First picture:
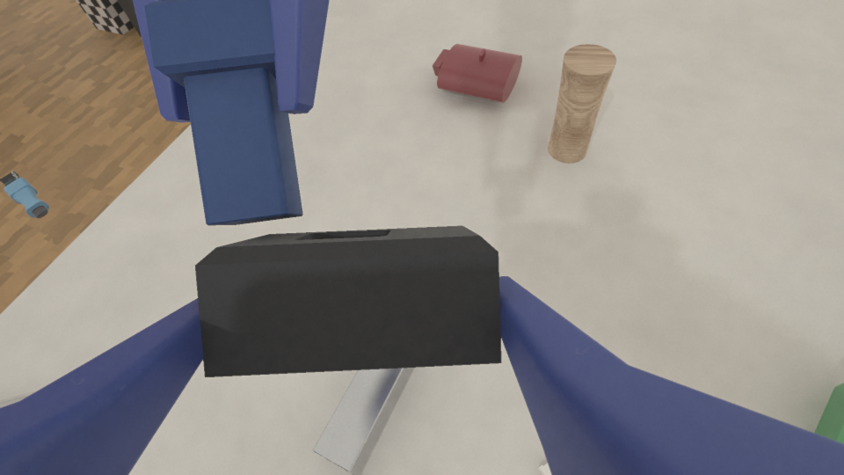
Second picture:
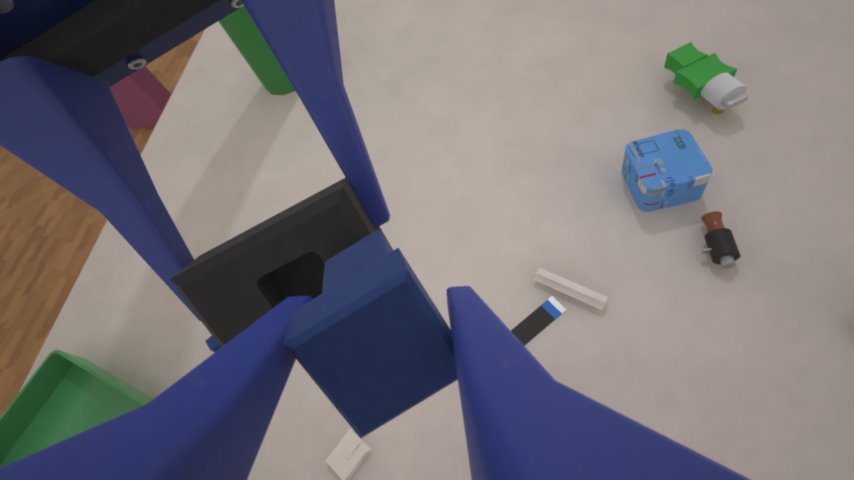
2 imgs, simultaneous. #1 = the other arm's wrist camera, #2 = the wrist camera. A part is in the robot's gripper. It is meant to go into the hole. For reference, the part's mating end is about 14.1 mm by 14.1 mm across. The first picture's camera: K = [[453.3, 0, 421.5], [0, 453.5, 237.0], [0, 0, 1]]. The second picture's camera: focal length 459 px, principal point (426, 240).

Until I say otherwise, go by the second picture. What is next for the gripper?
Swing the part's rear end 6 degrees to the left, pivoting on its leading end. Twist it 2 degrees clockwise, as seen from its rear end. Move the part 12 mm to the left and 11 mm away from the viewer. Then guide it straight in.
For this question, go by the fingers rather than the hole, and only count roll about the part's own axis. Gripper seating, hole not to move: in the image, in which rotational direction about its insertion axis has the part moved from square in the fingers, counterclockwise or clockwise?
Counterclockwise
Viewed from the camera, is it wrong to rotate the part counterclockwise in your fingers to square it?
Yes
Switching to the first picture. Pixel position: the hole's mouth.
(346, 234)
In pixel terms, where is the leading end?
(258, 220)
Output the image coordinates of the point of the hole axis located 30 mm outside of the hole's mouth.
(336, 65)
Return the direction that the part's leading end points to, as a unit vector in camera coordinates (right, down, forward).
[0.13, 0.99, 0.04]
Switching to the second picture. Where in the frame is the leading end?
(368, 271)
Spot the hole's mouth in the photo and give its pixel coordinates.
(303, 293)
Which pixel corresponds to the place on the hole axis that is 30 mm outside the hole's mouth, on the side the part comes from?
(268, 366)
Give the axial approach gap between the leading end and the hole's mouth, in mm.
3 mm
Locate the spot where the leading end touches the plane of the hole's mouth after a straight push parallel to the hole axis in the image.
(369, 266)
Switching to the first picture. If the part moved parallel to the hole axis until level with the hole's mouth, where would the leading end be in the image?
(259, 237)
